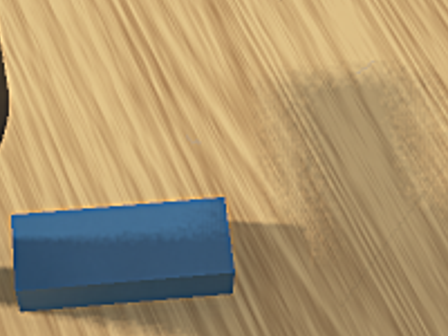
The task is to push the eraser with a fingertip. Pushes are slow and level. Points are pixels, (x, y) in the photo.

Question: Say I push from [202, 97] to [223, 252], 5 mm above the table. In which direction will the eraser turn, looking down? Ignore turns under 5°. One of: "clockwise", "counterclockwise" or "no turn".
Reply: clockwise
